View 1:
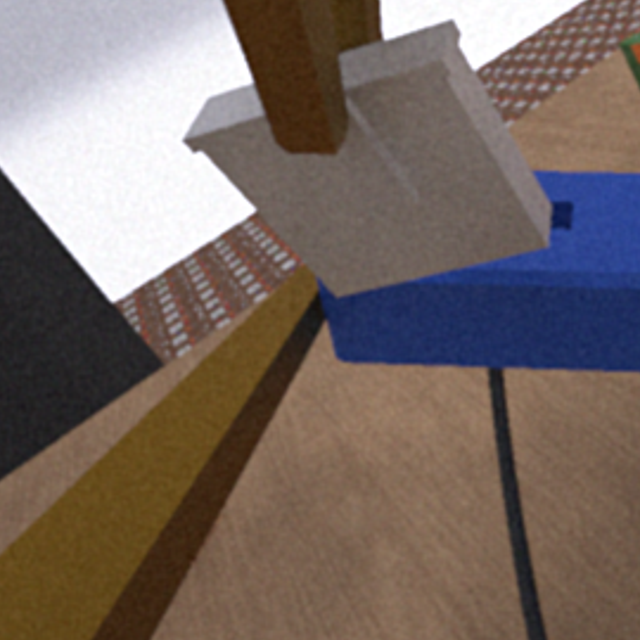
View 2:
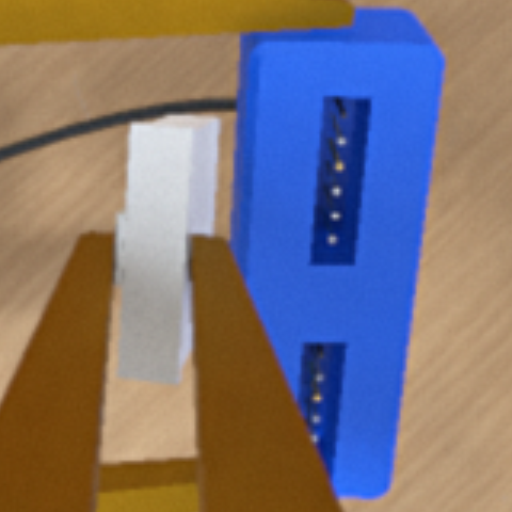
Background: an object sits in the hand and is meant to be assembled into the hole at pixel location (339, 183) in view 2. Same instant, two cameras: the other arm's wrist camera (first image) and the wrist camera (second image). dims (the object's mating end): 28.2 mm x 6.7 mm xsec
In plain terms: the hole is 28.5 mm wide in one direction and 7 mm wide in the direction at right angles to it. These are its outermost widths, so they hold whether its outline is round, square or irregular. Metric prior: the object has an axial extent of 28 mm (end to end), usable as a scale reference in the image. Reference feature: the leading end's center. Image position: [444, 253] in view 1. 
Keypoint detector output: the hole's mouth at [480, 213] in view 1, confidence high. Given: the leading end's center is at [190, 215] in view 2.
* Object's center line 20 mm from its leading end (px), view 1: [358, 137]
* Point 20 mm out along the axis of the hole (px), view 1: [470, 98]
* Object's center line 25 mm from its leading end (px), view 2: [159, 248]
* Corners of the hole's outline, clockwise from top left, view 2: [323, 96], [372, 97], [354, 266], [309, 265]
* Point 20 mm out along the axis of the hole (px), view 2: [363, 254]
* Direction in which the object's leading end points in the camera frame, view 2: [0.22, -0.01, 0.98]
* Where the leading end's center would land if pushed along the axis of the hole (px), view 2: [188, 180]
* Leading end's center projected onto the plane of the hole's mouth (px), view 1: [452, 317]
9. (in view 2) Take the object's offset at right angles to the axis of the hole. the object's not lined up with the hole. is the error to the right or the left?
to the left
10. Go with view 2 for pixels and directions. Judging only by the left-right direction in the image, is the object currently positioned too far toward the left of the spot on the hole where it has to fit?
Yes
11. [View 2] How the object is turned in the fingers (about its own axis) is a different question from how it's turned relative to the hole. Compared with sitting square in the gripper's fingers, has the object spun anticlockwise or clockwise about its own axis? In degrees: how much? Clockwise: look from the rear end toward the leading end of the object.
Clockwise, 2°
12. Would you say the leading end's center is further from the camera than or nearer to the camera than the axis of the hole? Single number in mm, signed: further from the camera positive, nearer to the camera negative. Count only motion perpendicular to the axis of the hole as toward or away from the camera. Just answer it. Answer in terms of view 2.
-5.0
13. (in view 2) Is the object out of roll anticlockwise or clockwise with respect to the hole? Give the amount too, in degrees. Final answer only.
0°
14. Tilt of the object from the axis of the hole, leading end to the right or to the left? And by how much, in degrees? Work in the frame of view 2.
Right, 6°
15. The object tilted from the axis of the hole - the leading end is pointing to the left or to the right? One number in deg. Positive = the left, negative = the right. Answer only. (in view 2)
-6
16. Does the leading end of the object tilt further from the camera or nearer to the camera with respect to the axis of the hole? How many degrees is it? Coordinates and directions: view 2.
Further, 22°
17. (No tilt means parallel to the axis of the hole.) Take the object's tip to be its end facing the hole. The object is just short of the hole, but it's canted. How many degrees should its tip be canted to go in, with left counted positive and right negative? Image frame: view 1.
+22°
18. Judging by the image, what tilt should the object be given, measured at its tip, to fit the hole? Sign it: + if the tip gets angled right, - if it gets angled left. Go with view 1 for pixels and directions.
-22°
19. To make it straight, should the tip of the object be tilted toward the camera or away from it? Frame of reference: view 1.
The tip should be tilted 6° toward the camera.
